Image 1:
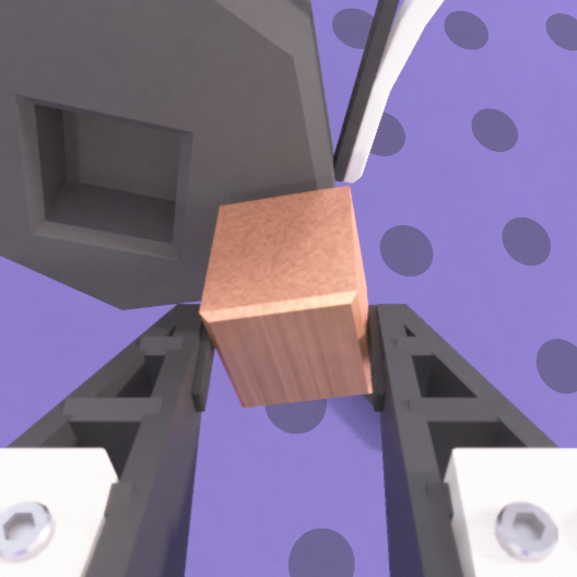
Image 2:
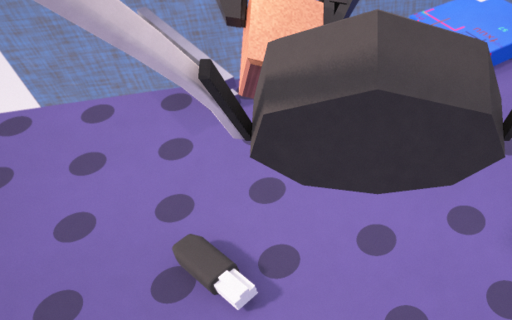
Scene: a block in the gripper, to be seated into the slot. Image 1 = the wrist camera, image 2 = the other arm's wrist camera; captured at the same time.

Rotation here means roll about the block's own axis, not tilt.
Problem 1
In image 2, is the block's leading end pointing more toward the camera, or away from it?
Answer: Toward

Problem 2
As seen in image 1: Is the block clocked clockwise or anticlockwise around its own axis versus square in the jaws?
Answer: Anticlockwise

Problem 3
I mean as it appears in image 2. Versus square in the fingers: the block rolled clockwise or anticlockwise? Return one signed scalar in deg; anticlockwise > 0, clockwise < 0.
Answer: -11

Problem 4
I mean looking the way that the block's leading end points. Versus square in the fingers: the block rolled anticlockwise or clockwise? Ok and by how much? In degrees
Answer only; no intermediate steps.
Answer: Anticlockwise, 11°
